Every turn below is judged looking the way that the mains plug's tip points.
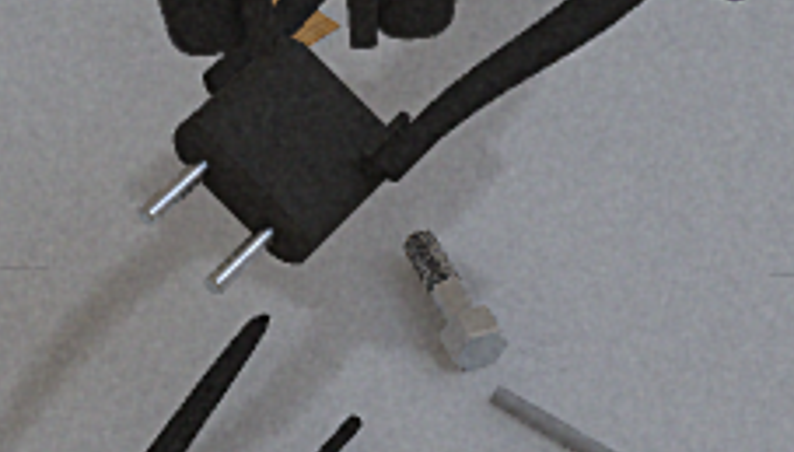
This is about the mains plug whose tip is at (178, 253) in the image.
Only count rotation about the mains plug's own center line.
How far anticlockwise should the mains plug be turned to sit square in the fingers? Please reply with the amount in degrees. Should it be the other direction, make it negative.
-29
